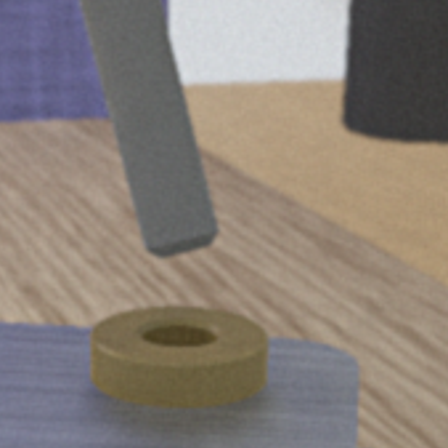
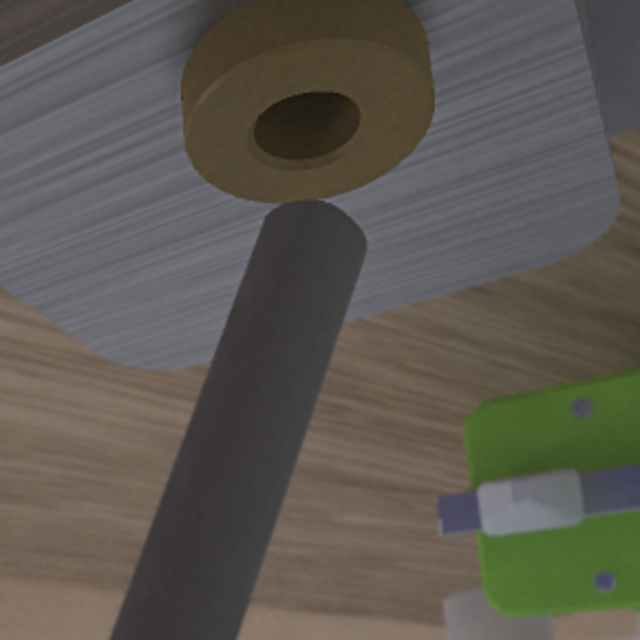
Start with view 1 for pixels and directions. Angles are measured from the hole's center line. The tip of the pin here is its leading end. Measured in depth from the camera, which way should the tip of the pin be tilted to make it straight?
Away from the camera
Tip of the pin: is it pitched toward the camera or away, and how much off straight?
Toward, 15.6°
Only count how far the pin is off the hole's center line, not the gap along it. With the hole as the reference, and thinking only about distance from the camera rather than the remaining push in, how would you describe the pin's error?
Further from the camera than the target
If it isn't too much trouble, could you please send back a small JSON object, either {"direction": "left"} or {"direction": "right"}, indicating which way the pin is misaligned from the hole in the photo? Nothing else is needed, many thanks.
{"direction": "right"}
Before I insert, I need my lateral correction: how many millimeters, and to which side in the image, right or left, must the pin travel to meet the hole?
0.7 mm, left
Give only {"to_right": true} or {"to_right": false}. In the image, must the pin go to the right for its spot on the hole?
{"to_right": false}
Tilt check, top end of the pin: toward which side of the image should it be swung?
Right
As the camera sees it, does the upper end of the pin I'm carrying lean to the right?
No
